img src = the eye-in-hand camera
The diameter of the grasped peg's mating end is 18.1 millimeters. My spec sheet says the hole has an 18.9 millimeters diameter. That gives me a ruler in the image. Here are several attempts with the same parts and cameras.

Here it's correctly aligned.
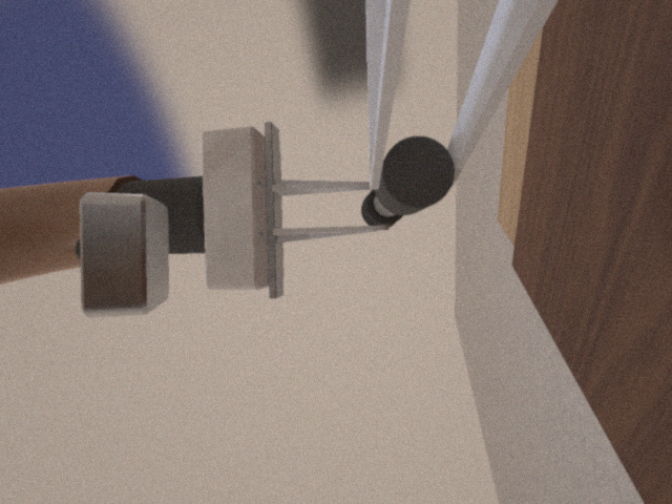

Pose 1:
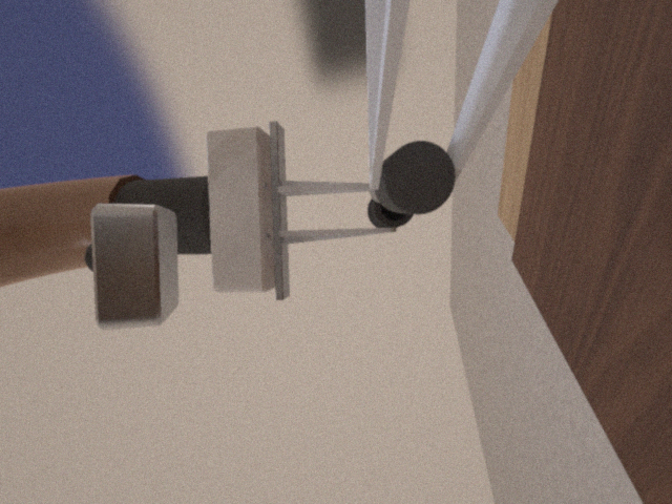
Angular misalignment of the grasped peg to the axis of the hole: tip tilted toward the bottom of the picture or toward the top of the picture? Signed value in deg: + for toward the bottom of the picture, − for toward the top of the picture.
-6
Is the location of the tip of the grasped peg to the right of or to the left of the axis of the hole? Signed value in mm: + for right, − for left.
-8.5

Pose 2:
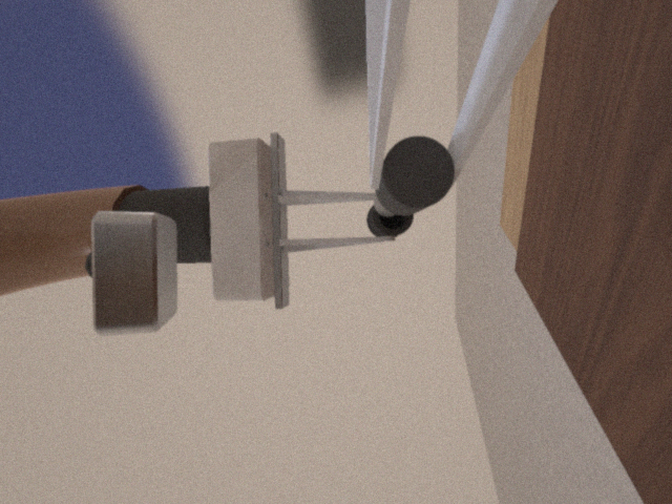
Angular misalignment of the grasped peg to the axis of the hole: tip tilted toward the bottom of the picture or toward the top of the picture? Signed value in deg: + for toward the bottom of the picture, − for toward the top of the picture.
0
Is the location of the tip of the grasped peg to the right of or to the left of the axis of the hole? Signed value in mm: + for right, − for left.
-4.3

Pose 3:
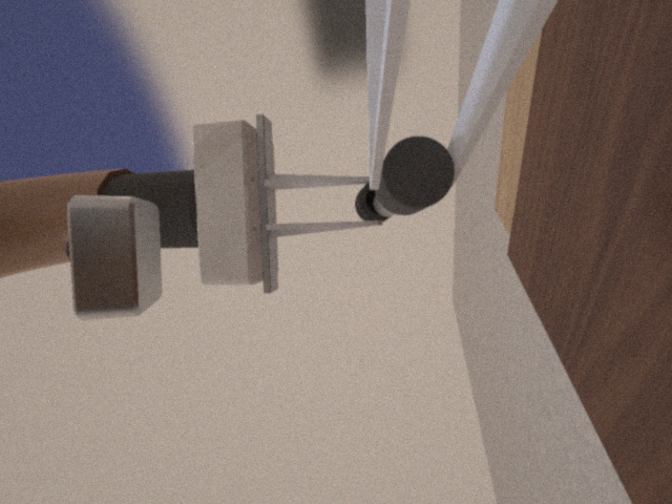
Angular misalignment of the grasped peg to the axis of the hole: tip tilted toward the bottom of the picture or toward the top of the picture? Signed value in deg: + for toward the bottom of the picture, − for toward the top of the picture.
+3
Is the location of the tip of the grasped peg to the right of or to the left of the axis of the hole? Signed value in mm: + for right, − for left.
+4.7

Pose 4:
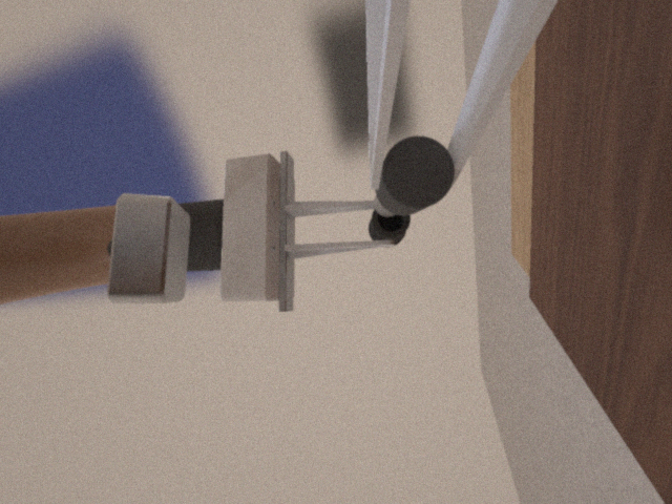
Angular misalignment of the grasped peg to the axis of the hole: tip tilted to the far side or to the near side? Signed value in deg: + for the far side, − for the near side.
+7
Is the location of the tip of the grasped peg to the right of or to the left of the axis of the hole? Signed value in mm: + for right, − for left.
-5.4
